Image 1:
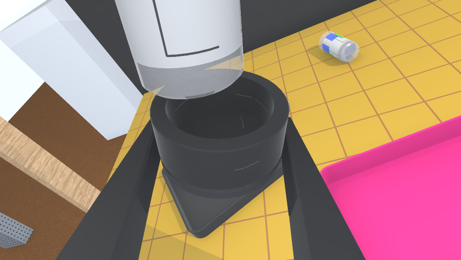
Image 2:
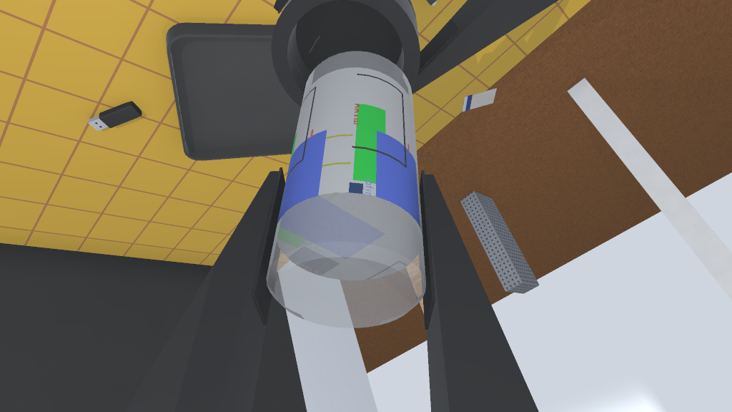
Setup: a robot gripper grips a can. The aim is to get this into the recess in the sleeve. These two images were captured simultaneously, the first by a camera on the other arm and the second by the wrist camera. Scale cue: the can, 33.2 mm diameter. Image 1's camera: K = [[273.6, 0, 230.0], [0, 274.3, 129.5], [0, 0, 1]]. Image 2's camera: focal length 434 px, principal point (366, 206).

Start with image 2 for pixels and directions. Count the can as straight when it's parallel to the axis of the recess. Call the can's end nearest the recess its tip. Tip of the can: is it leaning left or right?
Left.
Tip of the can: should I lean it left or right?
Right.
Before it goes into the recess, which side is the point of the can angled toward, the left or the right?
It's angled toward the left.
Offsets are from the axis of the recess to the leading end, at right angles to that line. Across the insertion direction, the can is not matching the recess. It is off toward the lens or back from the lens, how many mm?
Back from the lens, 6.9 mm.
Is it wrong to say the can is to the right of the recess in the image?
No
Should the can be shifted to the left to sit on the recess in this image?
Yes
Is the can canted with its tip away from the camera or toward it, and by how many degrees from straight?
Tip toward the camera, 7°
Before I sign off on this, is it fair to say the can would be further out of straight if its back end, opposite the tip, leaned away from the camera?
Yes
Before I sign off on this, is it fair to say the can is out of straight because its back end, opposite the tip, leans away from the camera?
Yes
